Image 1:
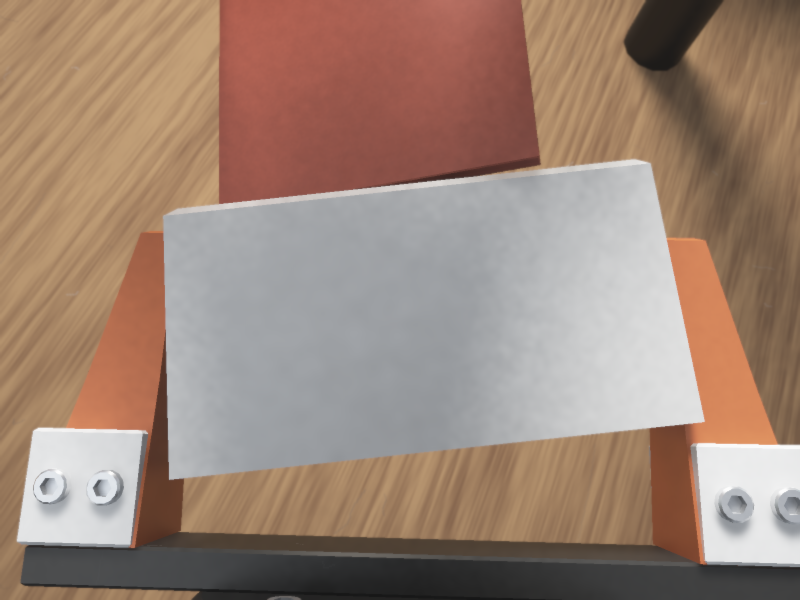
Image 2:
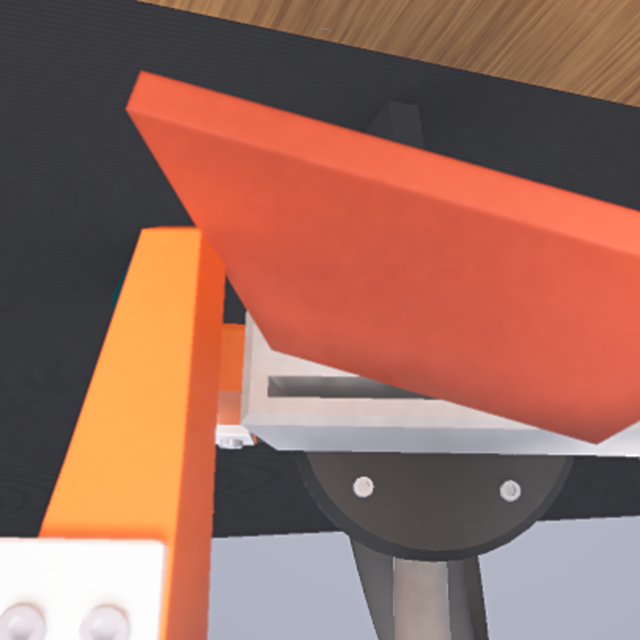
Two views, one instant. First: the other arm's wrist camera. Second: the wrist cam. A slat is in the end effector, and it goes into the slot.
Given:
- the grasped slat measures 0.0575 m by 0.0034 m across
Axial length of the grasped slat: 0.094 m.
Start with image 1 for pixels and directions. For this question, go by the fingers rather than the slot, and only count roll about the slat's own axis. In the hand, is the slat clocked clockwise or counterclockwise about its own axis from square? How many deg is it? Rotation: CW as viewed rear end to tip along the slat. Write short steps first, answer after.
Across its tip, its midline runs from (224, 217) to (540, 161)
Square in the fingers, that would run from (205, 202) to (537, 179)
So it's rolled about 15° clockwise
Answer: clockwise, 15°
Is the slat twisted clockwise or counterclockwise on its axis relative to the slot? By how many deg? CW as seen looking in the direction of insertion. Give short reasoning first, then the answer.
Across its tip, its midline runs from (224, 217) to (540, 161)
Matched to the slot, that would run from (205, 202) to (537, 179)
So it's rolled about 15° clockwise
Answer: clockwise, 15°
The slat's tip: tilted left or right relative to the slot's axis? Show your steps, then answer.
Tip at (371, 191)
30 mm back along its center line: (362, 37)
If it were straight, that would be at (355, 38)
The difference has a component of 7.1 px right
At about 5.46 px/mm, that's 7.1 / 5.46 = 1.3 mm
Its rear end leans asin(1.3 / 30) = 2° that way, so its tip points left
Answer: left
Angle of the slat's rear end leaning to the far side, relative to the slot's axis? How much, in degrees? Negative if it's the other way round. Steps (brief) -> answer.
Tip at (371, 191)
30 mm back along its center line: (362, 37)
If it were straight, that would be at (355, 38)
The difference has a component of 0.3 px to the near side
At about 3.44 px/mm, that's 0.3 / 3.44 = 0.1 mm
Its rear end leans asin(0.1 / 30) = 0° that way
Answer: 0
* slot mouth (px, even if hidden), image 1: (371, 198)
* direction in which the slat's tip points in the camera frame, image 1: [0.06, 0.97, -0.22]
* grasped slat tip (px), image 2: (435, 388)
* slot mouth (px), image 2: (435, 388)
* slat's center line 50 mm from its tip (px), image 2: (452, 320)
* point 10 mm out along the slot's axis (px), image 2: (435, 378)
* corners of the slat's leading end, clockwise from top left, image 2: (277, 331), (601, 426), (596, 445), (271, 350)
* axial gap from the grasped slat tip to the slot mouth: 1.4 mm
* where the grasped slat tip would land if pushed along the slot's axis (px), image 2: (435, 389)
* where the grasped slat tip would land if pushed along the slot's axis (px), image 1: (371, 198)
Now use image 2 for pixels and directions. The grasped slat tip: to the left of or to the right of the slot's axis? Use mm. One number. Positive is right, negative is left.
0.0
